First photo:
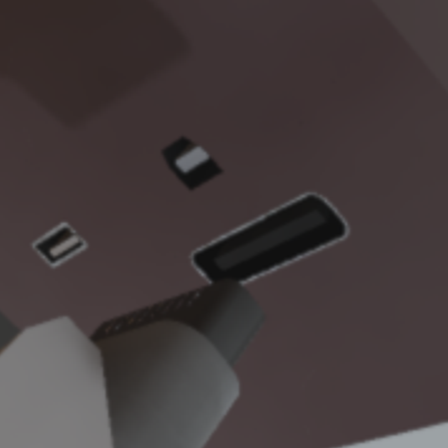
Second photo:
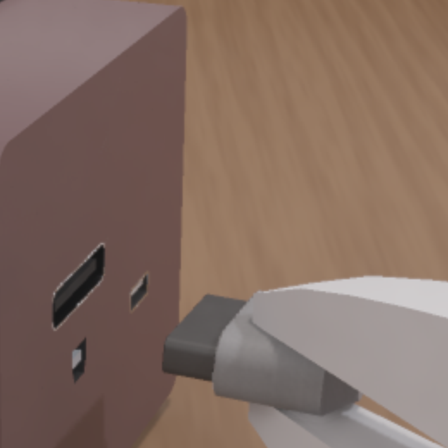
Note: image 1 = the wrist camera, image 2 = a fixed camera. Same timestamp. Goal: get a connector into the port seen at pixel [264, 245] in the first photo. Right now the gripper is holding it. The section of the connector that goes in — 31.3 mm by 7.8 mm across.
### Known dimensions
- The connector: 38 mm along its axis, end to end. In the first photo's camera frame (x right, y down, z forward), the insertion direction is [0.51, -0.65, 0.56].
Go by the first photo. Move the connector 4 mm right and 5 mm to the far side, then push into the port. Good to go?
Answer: No. Tilt the connector's tail end 2 deg right, pivoting on its leading end. Twist it 4 deg counterclockwise, as seen from its tail end. Then make that move, and push it straight in.
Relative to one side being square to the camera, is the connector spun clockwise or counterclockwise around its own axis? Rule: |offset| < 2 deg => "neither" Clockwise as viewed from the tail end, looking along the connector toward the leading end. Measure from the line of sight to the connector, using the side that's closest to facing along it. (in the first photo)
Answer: clockwise
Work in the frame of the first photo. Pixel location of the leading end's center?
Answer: [177, 322]
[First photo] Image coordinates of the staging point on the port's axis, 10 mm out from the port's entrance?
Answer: [235, 288]
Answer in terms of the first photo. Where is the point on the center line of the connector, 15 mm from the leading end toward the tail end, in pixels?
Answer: [118, 398]
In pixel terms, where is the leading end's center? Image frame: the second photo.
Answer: [185, 331]
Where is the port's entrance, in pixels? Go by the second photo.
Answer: [79, 285]
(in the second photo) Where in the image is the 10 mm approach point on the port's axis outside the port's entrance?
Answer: [125, 291]
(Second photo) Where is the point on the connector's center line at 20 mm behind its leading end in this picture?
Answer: [280, 349]
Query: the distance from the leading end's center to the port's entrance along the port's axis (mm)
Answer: 24 mm
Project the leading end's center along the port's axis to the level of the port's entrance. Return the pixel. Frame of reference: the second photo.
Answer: [74, 315]
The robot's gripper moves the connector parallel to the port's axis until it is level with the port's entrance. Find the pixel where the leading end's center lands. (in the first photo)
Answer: [254, 212]
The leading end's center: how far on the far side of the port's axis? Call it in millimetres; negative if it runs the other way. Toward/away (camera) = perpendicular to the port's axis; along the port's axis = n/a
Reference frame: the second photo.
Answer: -1
